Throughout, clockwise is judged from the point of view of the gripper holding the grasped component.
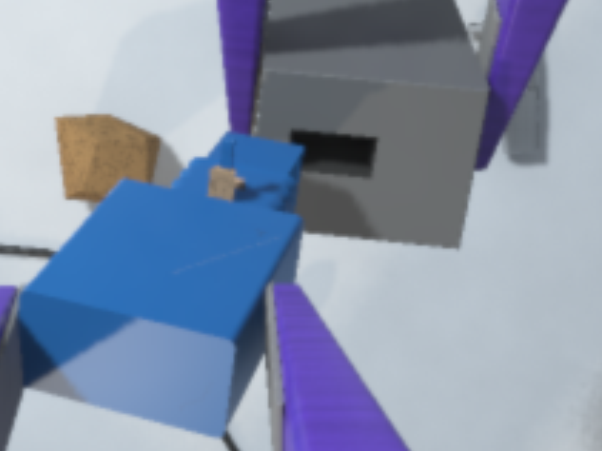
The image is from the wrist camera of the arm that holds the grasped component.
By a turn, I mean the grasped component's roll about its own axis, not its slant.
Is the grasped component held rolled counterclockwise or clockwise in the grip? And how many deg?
7° clockwise
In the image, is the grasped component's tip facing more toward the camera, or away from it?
Away
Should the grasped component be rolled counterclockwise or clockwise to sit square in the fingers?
Counterclockwise
